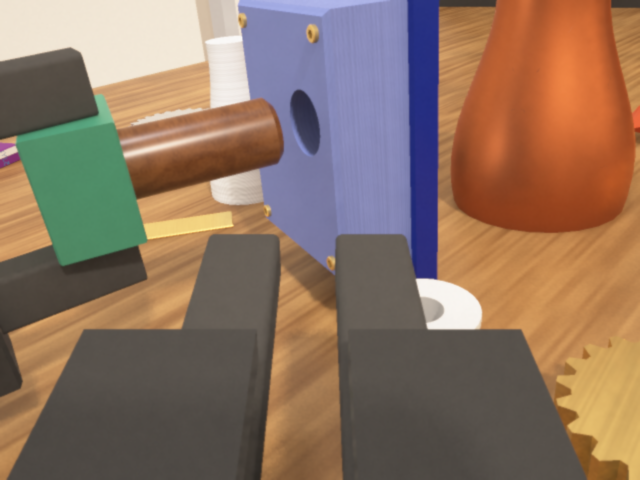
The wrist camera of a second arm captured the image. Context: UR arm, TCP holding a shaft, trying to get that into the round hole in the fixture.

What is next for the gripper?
Swing the shaft's rear end 6 deg closer to the camera, pivoting on its tip. Then slide it straight in.
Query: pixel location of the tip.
(274,129)
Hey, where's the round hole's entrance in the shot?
(304,123)
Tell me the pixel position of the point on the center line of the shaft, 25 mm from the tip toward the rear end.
(179,152)
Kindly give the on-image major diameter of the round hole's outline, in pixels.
68
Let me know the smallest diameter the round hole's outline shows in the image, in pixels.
27
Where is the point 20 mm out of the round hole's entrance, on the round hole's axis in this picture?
(233,139)
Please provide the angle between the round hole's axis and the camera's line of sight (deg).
66
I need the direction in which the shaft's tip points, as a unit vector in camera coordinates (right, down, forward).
[0.92, -0.27, 0.28]
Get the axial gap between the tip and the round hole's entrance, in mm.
8.6
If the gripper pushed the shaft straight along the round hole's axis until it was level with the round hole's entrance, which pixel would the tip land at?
(304,123)
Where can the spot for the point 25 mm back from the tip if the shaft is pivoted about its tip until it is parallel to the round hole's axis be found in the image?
(180,150)
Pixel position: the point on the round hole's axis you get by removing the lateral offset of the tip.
(274,130)
